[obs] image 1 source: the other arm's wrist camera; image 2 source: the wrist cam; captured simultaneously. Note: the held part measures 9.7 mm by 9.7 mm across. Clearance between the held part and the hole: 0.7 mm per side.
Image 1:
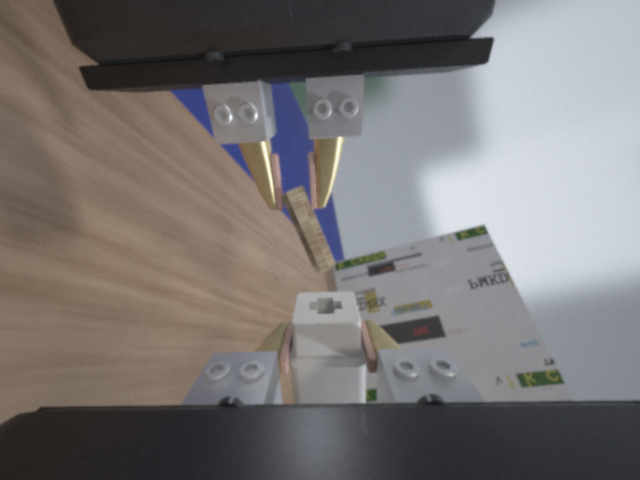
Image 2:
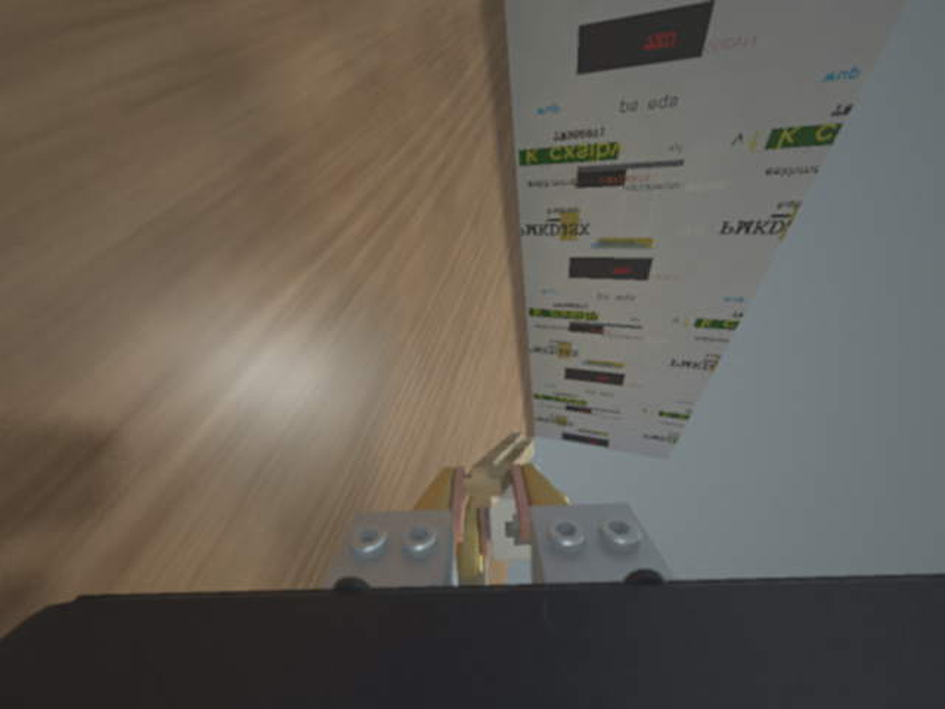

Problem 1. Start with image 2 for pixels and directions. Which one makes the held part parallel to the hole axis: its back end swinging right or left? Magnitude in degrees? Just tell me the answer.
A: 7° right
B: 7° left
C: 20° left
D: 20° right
D
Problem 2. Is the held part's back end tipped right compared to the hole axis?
no
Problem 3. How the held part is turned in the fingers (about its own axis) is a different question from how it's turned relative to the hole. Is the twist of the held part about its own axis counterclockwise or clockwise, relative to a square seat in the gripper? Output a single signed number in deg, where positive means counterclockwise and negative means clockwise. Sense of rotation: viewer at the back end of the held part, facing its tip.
4
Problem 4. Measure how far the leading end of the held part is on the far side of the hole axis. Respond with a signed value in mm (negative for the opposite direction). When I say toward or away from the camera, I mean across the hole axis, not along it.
-27.8
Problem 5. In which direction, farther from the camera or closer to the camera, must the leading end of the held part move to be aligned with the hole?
farther
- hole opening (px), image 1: [325, 305]
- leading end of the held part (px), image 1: [325, 267]
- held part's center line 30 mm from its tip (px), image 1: [298, 204]
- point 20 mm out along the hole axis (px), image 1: [323, 248]
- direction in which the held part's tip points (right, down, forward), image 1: [0.39, 0.89, 0.25]
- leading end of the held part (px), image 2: [518, 447]
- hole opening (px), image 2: [521, 529]
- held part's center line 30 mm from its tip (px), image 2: [490, 478]
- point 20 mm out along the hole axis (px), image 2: [528, 561]
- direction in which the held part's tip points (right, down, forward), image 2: [0.39, -0.05, 0.92]
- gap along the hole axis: 3.3 mm
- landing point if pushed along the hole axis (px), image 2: [517, 445]
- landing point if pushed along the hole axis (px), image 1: [325, 274]
